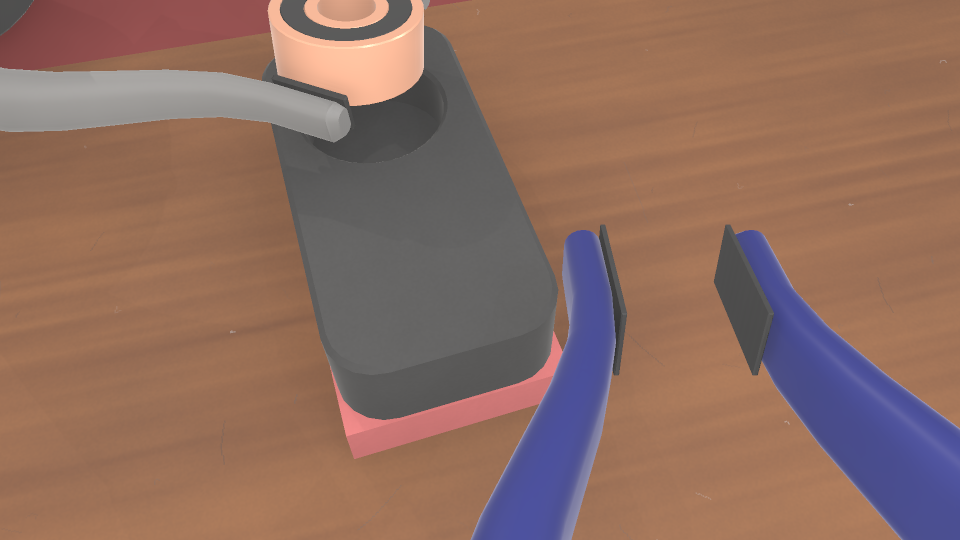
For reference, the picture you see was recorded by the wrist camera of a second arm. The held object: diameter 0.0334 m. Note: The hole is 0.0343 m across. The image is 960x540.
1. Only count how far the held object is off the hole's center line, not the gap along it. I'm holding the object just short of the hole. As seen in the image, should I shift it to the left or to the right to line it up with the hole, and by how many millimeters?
To the right, 3 mm

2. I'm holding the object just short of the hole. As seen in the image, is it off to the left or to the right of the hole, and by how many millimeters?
To the left, 3 mm

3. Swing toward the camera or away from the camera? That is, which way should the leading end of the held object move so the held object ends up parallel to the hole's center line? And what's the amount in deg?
away, 8°

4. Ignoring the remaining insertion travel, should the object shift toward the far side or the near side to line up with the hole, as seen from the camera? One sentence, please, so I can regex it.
It should shift toward the near side.

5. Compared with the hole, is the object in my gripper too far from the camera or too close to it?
It's too far from the camera.

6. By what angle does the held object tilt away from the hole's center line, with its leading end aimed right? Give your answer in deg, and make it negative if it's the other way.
-5
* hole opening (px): [371, 107]
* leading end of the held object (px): [351, 63]
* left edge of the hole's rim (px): [300, 118]
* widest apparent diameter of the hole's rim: 144 px
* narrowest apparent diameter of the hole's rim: 100 px
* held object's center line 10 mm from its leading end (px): [347, 23]
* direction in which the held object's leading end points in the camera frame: [-0.05, 0.69, 0.73]
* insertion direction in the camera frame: [0.01, 0.57, 0.82]
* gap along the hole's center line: 11 mm
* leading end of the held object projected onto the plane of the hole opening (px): [358, 100]
